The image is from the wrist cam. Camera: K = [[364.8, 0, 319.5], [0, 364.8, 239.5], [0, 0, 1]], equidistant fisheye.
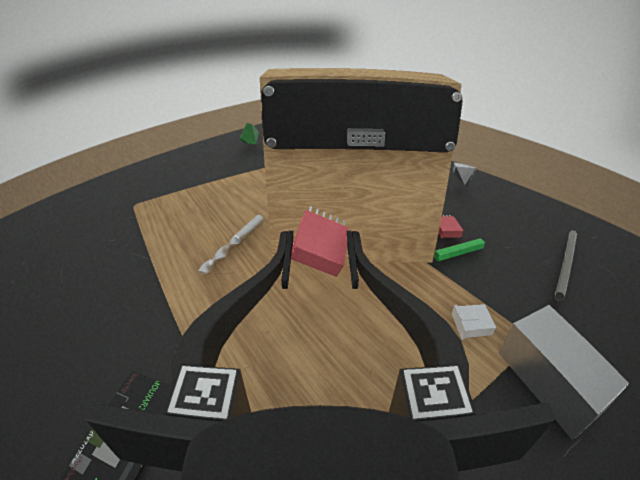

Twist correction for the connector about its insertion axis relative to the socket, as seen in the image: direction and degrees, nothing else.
counterclockwise 23°

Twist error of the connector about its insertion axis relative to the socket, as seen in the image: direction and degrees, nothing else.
clockwise 23°

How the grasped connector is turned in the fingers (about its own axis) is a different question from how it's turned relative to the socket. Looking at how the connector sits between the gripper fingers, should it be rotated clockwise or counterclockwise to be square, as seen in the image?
Counterclockwise

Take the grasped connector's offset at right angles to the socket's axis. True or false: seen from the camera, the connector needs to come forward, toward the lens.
True

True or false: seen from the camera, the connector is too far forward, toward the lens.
False

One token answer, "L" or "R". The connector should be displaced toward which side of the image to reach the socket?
R

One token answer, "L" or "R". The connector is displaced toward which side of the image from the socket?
L

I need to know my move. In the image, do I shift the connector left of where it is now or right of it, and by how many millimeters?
Right of it, 30 mm

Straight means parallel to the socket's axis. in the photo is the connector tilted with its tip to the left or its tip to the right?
right

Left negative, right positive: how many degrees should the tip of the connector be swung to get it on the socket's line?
-8°

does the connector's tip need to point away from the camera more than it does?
yes

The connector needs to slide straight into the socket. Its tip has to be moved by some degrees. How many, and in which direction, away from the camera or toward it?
4 degrees, away from the camera.

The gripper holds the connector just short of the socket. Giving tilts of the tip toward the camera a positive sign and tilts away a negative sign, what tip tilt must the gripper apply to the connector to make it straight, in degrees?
-4°
